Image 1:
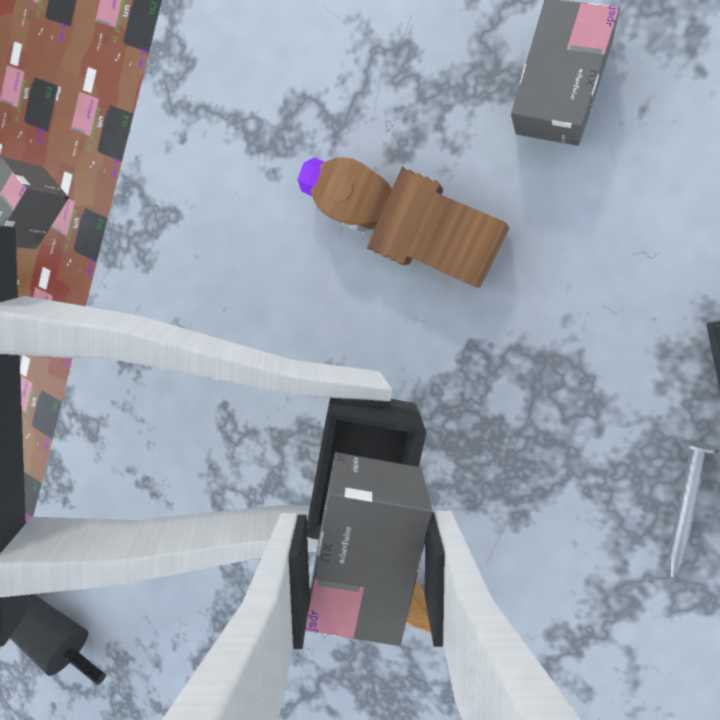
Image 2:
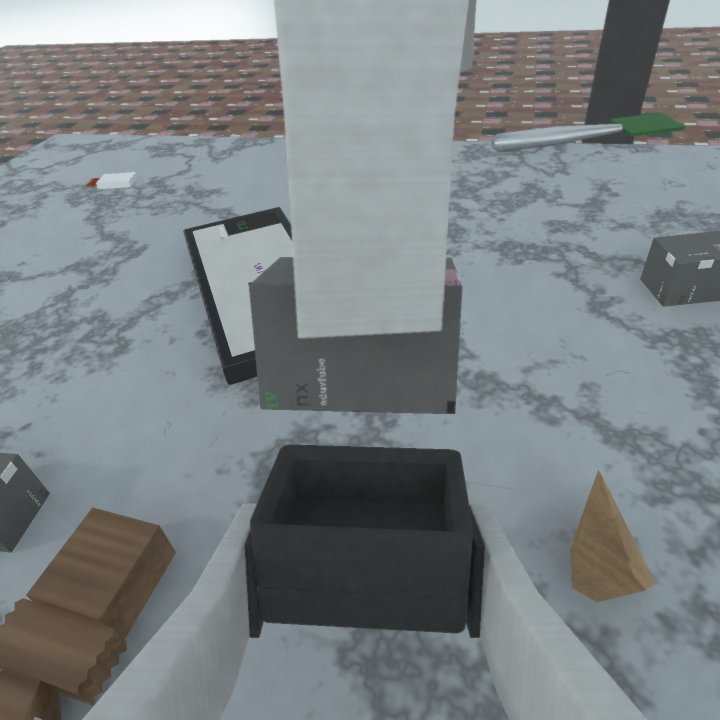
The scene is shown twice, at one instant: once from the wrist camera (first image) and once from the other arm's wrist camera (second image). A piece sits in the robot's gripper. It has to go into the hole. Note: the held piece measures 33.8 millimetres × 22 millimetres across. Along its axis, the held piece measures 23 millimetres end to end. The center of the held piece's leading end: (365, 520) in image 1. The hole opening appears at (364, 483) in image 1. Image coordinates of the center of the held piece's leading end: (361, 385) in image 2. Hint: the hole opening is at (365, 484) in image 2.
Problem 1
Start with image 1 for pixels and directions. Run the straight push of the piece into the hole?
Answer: Yes. It's lined up and straight, so slide it straight in.
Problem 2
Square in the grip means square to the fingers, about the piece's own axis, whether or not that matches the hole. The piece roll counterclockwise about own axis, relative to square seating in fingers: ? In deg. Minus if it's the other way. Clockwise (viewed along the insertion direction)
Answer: -12
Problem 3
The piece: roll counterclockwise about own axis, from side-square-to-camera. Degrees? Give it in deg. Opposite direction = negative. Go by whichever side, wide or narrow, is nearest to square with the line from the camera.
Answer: -11
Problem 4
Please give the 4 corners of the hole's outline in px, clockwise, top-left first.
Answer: (336, 421), (414, 435), (391, 542), (316, 529)
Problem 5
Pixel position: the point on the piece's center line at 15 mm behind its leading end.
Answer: (366, 553)
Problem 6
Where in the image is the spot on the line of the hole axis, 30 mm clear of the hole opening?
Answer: (365, 537)
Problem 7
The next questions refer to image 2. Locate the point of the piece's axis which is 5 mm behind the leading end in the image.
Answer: (361, 361)
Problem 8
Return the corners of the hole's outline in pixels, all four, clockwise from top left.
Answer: (292, 451), (446, 456), (454, 524), (268, 517)
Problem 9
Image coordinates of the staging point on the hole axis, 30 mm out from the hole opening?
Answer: (363, 348)
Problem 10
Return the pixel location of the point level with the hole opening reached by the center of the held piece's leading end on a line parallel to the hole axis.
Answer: (363, 483)
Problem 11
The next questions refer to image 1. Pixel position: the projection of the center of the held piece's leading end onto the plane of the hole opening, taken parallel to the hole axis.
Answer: (365, 482)
